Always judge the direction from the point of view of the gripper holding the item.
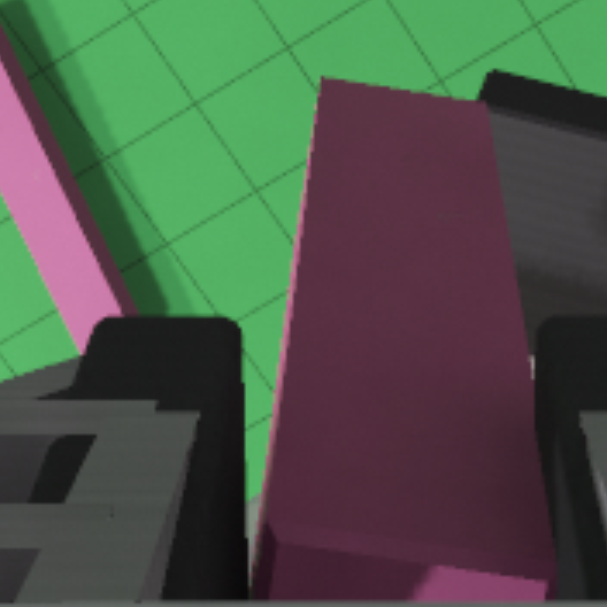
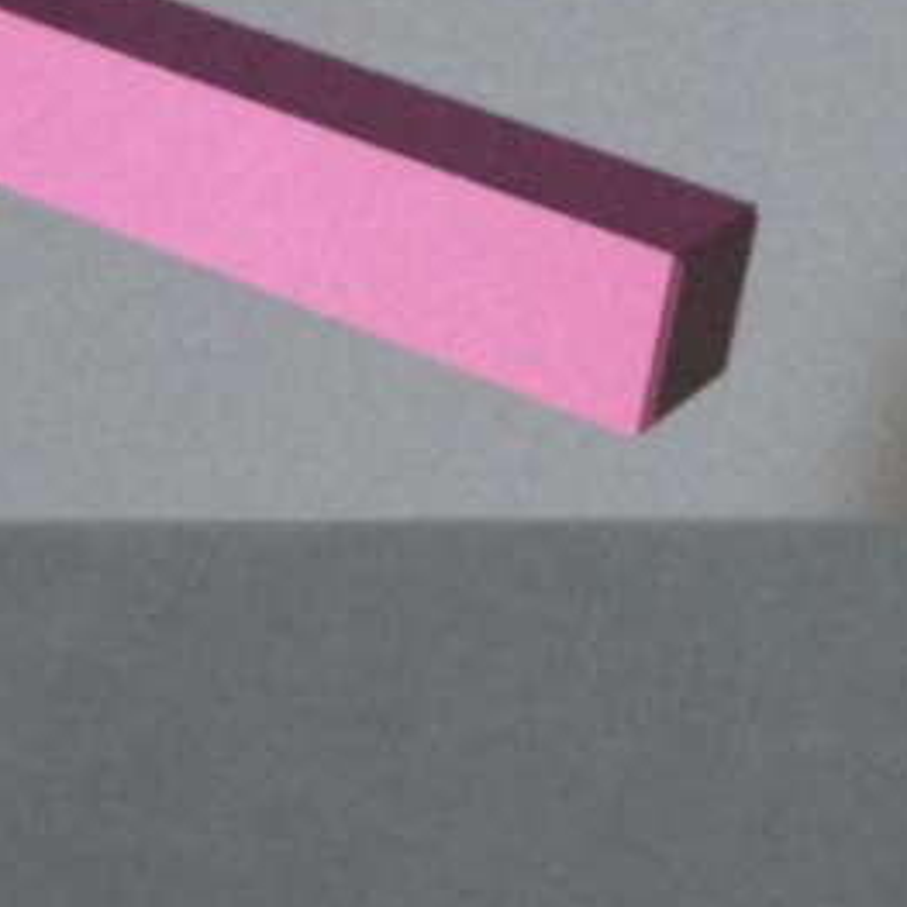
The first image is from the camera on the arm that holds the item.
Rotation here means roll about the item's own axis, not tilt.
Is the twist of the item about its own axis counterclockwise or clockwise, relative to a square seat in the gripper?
clockwise
